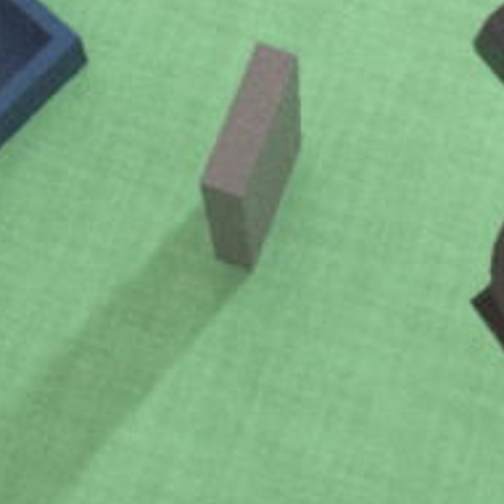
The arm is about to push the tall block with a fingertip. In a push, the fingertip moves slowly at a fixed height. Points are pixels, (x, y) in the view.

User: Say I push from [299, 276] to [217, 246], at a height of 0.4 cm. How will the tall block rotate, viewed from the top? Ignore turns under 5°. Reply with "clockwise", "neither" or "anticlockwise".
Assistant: clockwise

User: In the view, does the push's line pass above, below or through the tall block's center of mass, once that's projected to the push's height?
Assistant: Below it

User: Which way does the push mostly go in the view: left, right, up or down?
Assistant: left
